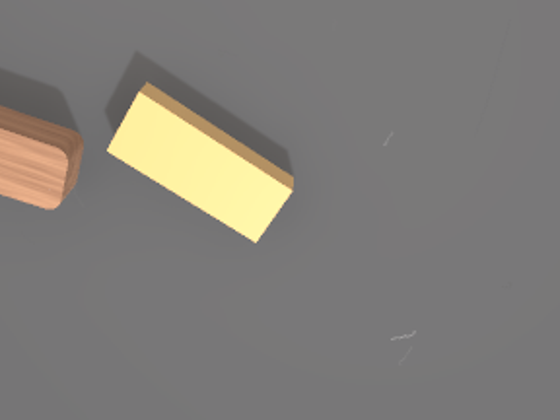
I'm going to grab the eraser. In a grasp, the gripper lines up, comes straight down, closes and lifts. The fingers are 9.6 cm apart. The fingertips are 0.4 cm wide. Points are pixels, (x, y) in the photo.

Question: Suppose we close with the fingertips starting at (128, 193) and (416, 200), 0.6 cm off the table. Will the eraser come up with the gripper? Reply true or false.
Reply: false
